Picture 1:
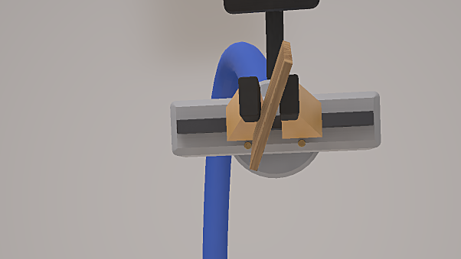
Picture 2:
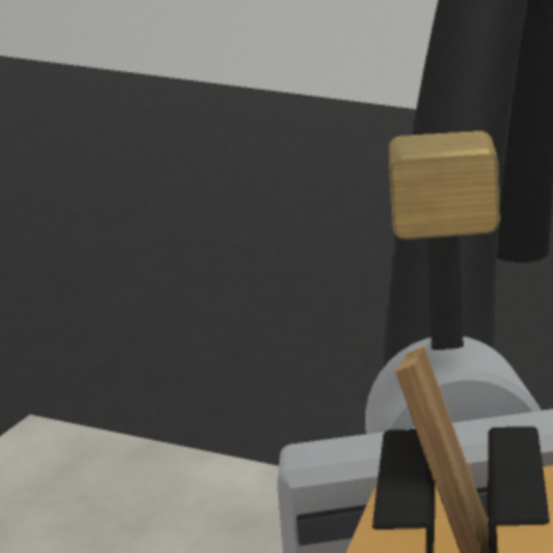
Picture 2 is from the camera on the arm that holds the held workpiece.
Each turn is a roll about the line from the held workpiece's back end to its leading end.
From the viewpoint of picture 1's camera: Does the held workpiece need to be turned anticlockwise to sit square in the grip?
yes
